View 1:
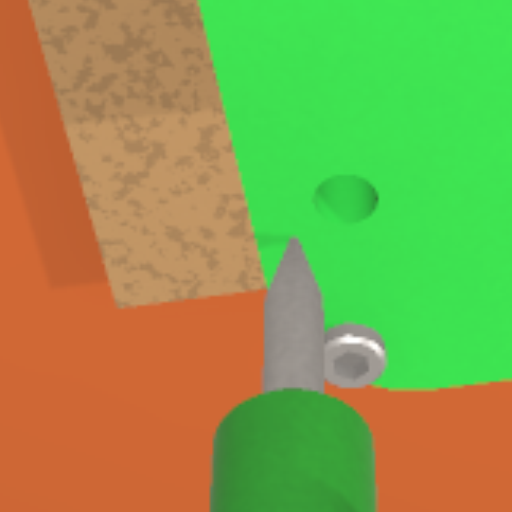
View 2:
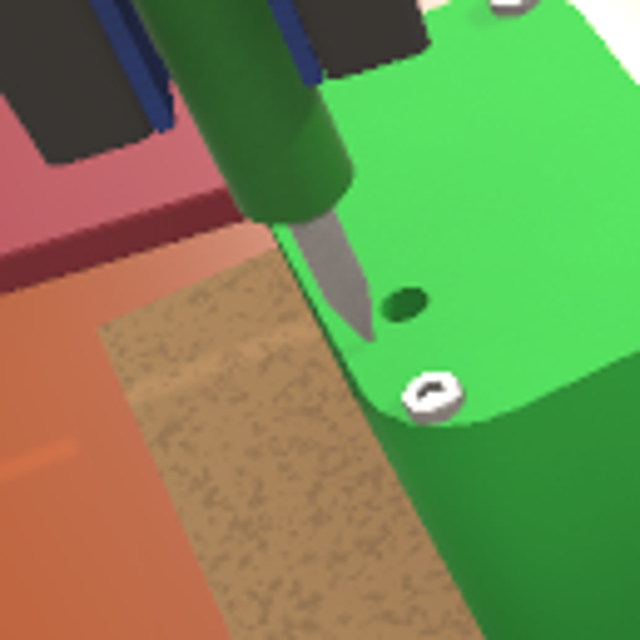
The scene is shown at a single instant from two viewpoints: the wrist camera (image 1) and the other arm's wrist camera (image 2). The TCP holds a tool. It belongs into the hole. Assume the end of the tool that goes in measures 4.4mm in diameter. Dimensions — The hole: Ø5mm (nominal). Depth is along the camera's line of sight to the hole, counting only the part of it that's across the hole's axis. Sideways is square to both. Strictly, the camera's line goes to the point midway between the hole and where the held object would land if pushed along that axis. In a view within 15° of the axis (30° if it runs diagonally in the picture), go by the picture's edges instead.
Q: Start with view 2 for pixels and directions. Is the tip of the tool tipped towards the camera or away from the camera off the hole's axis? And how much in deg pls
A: 0°

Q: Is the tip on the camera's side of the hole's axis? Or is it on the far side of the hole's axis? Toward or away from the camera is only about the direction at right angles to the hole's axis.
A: camera's side

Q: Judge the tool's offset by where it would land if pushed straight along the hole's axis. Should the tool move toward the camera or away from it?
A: away
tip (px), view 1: [294, 239]
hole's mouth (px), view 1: [345, 199]
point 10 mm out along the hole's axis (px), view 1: [348, 293]
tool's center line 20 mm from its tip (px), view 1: [293, 443]
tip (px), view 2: [370, 341]
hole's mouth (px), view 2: [404, 304]
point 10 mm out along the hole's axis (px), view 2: [370, 230]
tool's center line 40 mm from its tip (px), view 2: [213, 14]
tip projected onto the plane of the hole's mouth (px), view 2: [371, 342]
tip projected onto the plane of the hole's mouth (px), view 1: [294, 238]
